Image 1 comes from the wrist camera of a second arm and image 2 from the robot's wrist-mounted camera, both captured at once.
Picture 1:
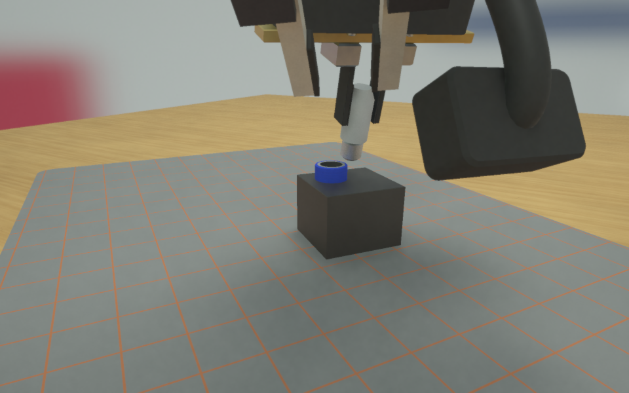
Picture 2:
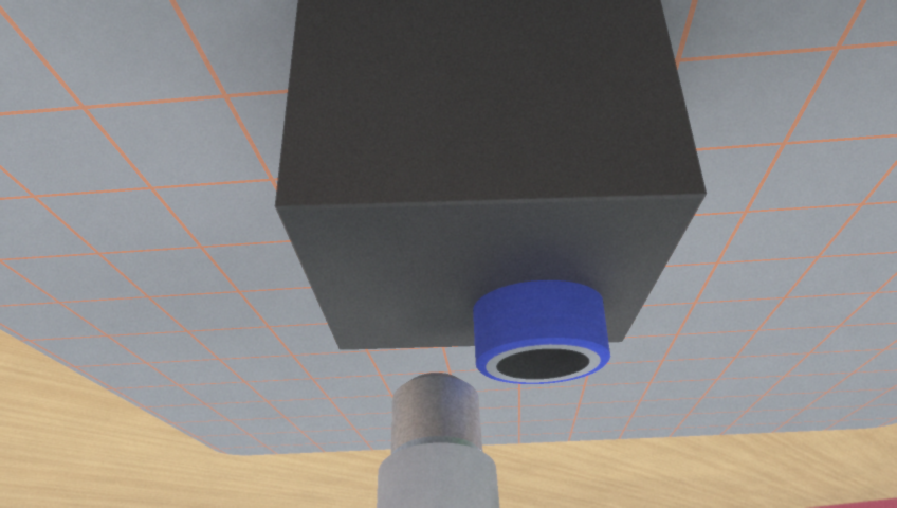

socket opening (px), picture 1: [331, 164]
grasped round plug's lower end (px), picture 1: [350, 157]
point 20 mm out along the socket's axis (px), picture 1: [331, 132]
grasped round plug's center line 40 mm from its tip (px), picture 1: [360, 98]
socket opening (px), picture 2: [542, 364]
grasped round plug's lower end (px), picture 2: [435, 389]
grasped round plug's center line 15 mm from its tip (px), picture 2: [437, 479]
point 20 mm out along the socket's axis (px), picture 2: [555, 504]
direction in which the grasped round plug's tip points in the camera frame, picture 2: [-0.04, -0.72, 0.70]
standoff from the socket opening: 0.15 cm
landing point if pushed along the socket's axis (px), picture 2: [435, 380]
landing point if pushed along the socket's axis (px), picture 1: [350, 159]

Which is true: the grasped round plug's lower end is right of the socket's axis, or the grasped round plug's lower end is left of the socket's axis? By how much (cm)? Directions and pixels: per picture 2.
left, 1.67 cm

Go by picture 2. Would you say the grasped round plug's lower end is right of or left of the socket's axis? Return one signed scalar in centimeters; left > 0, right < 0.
1.67

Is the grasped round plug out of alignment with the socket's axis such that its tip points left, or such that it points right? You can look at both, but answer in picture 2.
left

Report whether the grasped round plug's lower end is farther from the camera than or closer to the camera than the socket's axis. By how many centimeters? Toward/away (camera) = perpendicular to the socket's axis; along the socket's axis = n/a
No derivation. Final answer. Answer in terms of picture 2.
farther, 0.55 cm

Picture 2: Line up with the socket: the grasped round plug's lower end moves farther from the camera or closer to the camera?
closer

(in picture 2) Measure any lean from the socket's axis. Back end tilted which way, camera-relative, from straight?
Toward the camera.

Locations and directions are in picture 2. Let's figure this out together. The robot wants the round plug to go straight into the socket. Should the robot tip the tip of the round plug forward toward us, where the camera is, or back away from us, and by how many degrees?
Forward toward us, 16.0 degrees.
